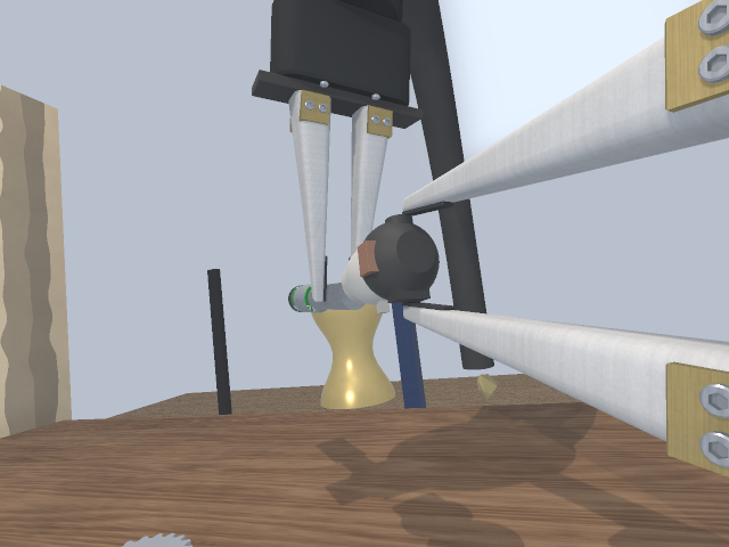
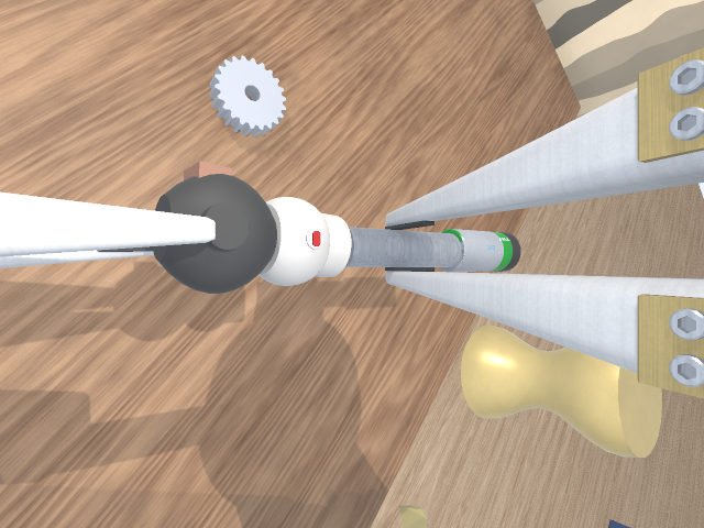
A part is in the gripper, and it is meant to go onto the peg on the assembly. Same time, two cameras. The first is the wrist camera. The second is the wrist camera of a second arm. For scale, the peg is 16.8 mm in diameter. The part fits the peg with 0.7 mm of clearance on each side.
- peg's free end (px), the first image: [354, 295]
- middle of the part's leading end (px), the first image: [361, 282]
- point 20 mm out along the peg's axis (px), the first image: [370, 294]
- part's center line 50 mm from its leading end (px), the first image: [404, 258]
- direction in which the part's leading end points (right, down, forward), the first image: [-0.38, 0.24, 0.89]
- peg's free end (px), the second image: [343, 247]
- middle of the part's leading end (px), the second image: [331, 246]
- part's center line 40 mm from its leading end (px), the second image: [231, 235]
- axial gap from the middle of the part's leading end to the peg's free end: 9.2 mm
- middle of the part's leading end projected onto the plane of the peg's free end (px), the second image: [351, 247]
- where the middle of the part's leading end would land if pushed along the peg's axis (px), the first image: [354, 283]
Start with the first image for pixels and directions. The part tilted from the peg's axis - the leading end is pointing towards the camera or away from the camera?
away
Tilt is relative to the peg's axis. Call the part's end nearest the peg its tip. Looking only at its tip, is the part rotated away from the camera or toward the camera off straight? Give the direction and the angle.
Away from the camera, 2°
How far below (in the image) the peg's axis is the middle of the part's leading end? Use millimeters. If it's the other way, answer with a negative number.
-6.5
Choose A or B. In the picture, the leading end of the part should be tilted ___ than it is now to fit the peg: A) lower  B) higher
B
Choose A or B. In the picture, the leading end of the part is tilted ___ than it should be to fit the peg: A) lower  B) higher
A
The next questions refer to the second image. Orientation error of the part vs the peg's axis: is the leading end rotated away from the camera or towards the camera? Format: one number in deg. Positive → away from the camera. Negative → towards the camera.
9
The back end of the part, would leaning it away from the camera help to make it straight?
Yes
